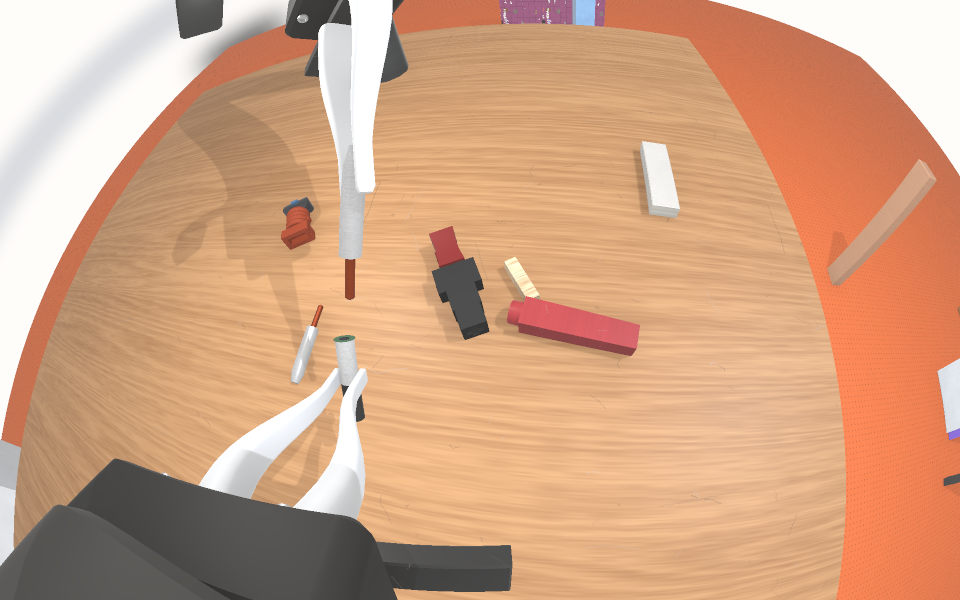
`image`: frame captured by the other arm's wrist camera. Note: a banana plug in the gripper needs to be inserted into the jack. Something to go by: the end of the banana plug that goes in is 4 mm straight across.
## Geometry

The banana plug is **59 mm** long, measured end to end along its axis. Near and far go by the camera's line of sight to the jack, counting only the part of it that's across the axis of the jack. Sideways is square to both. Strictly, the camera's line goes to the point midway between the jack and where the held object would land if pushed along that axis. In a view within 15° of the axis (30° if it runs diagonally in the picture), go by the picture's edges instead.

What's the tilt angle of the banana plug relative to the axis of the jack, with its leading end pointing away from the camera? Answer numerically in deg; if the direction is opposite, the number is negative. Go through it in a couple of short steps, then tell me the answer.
If it were straight, the banana plug would be seen about 79° from end-on
It's seen about 64° from end-on
Its tail end leans 79 - 64 = 15° nearer to the camera, so its leading end points further from the camera
=> 15
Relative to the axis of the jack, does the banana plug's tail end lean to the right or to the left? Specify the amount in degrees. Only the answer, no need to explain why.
Right, 5 degrees
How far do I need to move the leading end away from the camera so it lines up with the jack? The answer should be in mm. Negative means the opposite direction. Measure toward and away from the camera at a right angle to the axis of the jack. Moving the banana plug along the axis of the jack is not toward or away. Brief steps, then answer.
Leading end at [349, 298], jack at [344, 338]
Gap along the axis ≈ 16.0 mm
Pushed straight in, it lands at [353, 336]
Its miss has a component of 0.7 px further from the camera
Scale that way ≈ 0.72 px/mm
Offset = 0.7 / 0.72 = 1.0 mm
=> -1.0
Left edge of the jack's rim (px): [338, 339]
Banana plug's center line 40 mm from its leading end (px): [352, 197]
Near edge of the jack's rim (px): [344, 340]
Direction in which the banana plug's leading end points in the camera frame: [-0.15, 0.90, 0.42]
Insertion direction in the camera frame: [0.02, 0.98, 0.21]
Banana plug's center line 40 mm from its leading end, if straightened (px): [343, 196]
